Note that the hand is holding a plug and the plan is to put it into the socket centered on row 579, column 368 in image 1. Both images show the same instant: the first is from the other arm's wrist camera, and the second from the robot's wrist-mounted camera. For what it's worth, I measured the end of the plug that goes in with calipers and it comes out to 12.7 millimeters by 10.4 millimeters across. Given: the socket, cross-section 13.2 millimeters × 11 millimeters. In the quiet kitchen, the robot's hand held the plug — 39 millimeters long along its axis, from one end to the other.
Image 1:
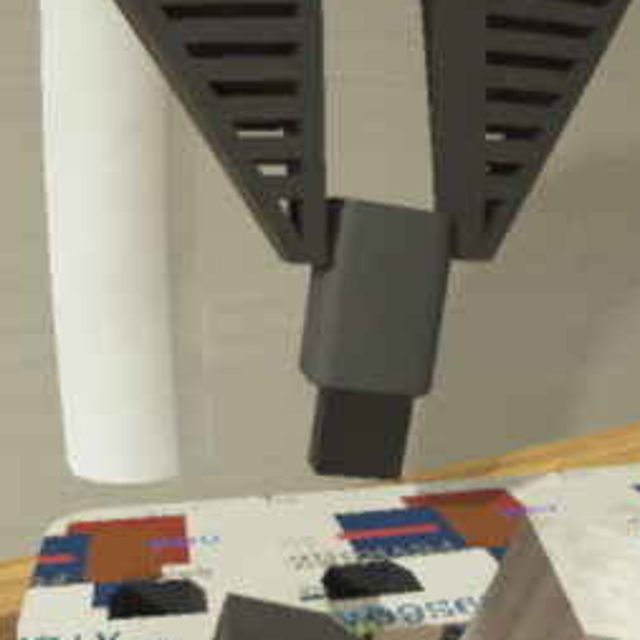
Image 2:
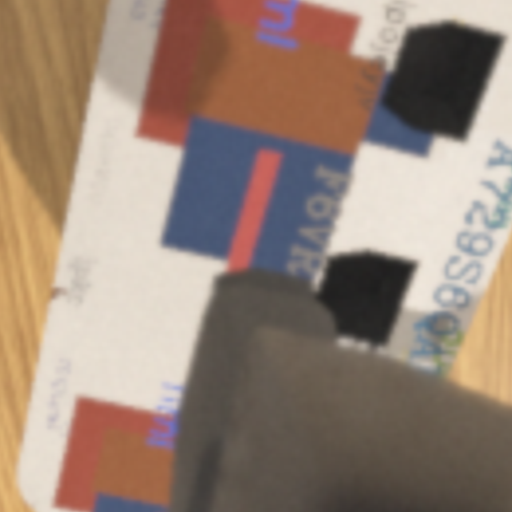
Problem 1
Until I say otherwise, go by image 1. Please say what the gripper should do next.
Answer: Swing the plug's back end 8.8 deg to the left, pivoting on its tip. Move the plug 3 mm to the right and 14 mm nearer to the camera. Then slide it straight in.
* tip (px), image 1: (349, 467)
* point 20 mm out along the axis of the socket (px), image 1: (369, 439)
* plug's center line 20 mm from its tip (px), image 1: (370, 335)
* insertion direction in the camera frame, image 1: [0.04, 0.96, 0.29]
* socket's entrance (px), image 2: (360, 296)
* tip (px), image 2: (250, 319)
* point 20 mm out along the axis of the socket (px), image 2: (374, 395)
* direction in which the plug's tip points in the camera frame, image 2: [-0.05, -0.34, 0.94]
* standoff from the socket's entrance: 12 mm
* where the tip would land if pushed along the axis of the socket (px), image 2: (252, 266)
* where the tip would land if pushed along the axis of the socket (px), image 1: (349, 540)

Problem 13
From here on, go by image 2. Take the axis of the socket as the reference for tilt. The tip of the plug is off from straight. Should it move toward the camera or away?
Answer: toward

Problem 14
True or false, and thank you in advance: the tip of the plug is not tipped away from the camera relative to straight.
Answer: False
